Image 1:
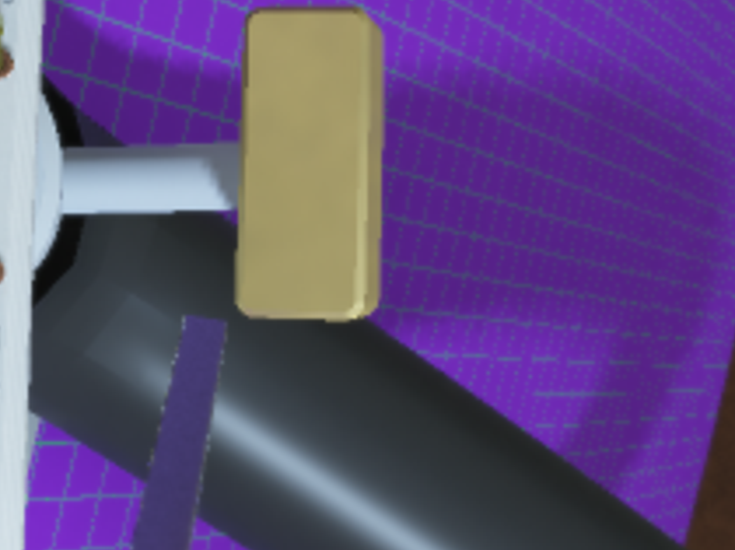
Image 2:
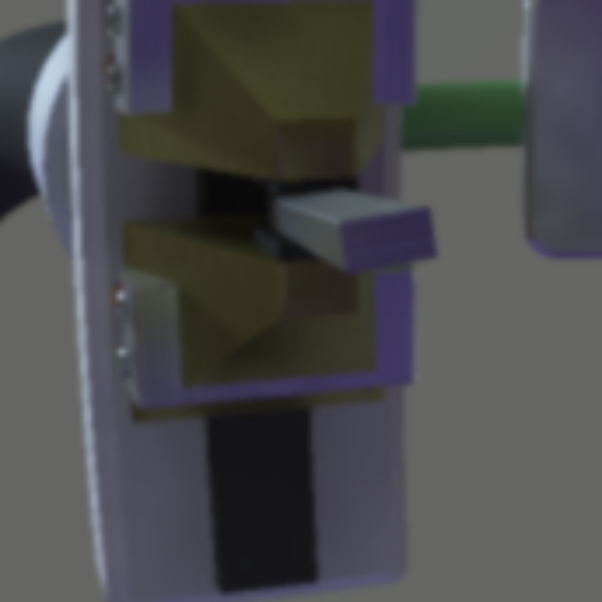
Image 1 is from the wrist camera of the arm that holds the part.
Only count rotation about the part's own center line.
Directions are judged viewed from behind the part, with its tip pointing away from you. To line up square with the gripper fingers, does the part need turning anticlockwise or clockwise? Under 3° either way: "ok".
Anticlockwise
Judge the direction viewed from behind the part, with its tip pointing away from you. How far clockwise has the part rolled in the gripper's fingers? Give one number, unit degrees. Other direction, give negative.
+7.5
